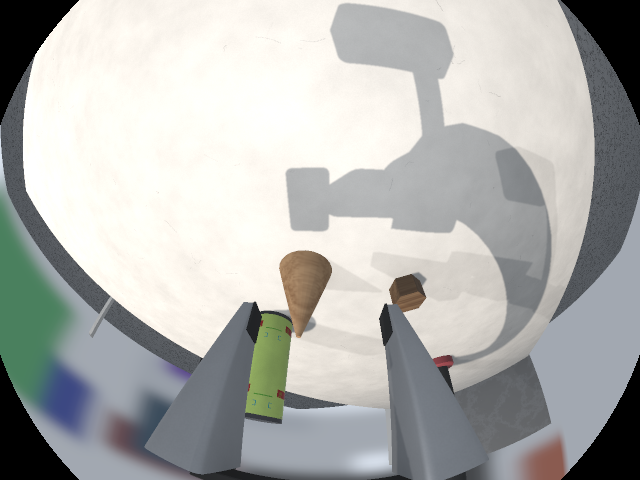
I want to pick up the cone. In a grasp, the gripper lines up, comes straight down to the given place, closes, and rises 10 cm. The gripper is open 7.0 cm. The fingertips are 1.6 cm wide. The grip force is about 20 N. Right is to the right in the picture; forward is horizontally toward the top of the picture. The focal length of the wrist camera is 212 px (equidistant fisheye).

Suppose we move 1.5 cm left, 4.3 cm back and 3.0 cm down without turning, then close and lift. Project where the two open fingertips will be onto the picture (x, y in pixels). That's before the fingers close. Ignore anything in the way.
(260, 307) and (345, 310)

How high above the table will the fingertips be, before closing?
4.9 cm

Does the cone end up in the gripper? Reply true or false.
true
